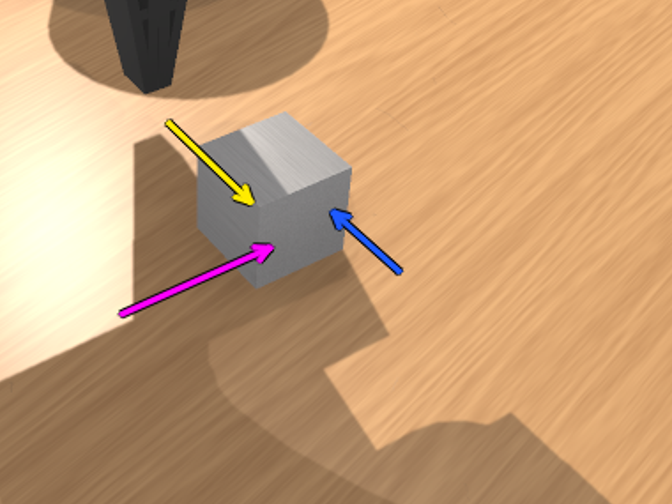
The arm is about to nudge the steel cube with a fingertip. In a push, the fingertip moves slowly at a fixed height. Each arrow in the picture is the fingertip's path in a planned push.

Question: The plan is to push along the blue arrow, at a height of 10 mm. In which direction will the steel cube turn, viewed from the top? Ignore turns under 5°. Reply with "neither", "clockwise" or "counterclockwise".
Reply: counterclockwise
